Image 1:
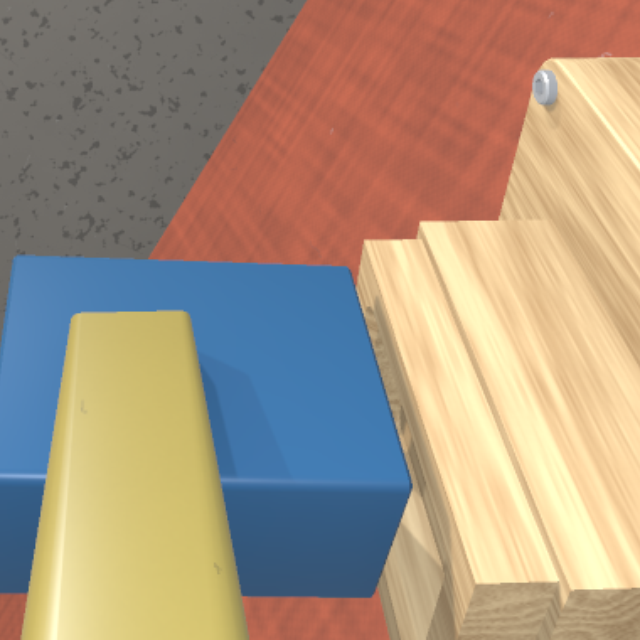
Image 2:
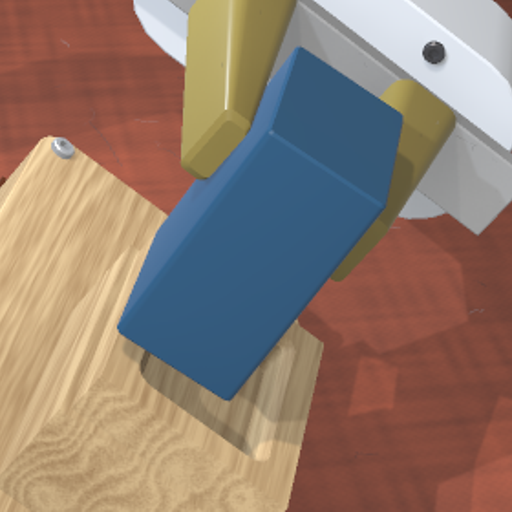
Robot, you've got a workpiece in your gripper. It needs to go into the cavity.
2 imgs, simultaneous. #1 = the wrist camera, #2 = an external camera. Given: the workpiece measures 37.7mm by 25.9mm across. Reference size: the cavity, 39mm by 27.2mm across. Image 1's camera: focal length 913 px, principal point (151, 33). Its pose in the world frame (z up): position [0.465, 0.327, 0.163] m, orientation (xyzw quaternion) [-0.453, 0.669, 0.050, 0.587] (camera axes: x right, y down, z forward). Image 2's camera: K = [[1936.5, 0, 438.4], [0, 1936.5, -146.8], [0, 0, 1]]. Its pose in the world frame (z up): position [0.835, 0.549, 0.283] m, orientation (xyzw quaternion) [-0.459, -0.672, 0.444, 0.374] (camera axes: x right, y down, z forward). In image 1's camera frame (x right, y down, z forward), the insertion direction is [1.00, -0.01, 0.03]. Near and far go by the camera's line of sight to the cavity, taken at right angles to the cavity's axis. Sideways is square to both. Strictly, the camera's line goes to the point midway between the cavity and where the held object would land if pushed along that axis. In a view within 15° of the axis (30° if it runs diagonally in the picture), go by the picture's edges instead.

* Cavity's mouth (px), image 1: (388, 475)
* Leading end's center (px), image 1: (361, 420)
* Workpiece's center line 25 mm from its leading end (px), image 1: (191, 416)
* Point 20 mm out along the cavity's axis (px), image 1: (256, 479)
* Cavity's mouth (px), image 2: (221, 358)
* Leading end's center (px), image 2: (191, 314)
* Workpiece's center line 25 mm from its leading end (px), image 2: (260, 224)
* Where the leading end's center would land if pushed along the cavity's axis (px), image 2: (175, 331)
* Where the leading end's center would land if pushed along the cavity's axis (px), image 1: (395, 419)

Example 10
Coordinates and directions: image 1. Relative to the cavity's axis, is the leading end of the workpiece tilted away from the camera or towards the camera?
Away

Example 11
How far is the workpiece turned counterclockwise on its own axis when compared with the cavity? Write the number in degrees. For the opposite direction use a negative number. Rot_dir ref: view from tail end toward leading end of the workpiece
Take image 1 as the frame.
-0.2

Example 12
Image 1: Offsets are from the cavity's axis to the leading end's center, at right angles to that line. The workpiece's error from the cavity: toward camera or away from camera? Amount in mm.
Toward camera, 8.1 mm.

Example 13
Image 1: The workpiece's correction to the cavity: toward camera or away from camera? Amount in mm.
Away from camera, 8.1 mm.

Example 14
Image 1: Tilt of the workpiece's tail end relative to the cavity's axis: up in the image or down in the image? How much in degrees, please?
2.4° up

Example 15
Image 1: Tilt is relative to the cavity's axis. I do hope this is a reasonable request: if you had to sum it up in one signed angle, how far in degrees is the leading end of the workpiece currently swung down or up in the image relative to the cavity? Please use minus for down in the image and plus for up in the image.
-2.4°

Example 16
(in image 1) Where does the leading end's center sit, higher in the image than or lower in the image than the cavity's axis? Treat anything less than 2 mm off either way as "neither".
Higher

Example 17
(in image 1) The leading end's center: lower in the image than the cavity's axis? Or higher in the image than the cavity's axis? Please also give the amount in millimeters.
7.6 mm higher

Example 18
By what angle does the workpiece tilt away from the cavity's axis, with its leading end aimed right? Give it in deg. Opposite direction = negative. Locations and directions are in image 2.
3.8

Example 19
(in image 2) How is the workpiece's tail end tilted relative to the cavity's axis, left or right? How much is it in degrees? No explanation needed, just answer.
3.8° left
